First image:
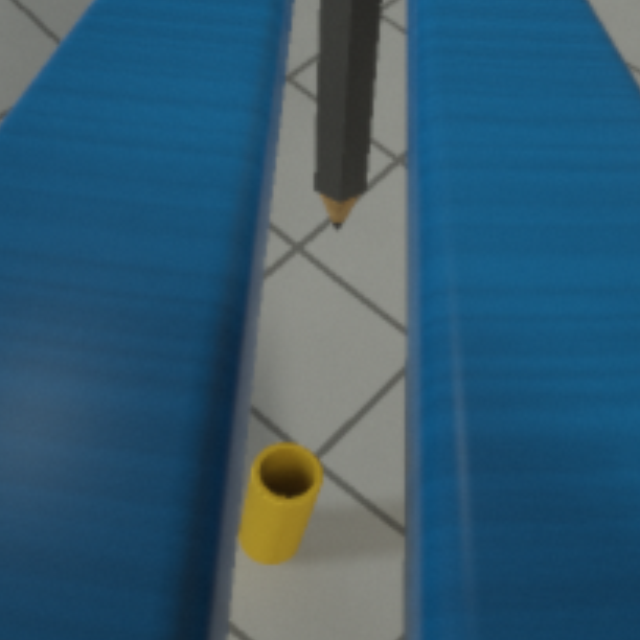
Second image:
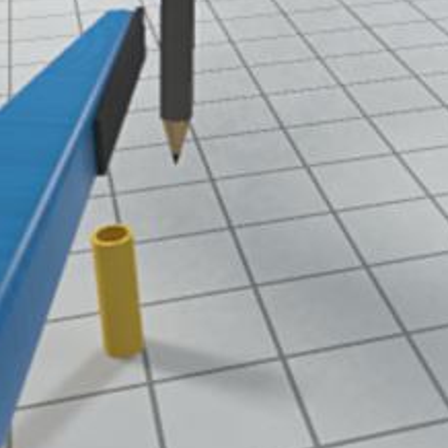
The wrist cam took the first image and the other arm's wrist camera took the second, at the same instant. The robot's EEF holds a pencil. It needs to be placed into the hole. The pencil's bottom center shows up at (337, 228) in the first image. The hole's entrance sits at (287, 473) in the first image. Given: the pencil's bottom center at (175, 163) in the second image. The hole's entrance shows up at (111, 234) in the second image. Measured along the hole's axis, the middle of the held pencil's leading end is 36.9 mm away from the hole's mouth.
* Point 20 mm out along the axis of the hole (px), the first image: (298, 434)
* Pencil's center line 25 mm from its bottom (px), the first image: (342, 141)
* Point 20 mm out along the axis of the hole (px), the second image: (105, 179)
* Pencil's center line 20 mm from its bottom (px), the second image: (176, 98)
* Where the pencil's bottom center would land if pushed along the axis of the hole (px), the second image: (184, 272)
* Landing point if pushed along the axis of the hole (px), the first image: (314, 323)
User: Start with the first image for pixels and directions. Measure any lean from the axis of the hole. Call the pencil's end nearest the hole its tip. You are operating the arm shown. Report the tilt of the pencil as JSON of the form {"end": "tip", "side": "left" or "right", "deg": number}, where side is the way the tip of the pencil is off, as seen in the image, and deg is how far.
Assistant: {"end": "tip", "side": "right", "deg": 6}
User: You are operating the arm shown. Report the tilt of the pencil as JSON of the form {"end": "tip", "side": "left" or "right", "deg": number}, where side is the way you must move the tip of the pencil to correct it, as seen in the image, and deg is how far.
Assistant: {"end": "tip", "side": "left", "deg": 6}
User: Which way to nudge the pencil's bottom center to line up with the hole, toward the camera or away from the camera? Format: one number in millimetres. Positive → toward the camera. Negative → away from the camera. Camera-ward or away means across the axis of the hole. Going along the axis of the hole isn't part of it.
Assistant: 35
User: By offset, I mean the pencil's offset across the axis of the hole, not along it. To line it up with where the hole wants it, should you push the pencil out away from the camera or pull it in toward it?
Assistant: Pull in
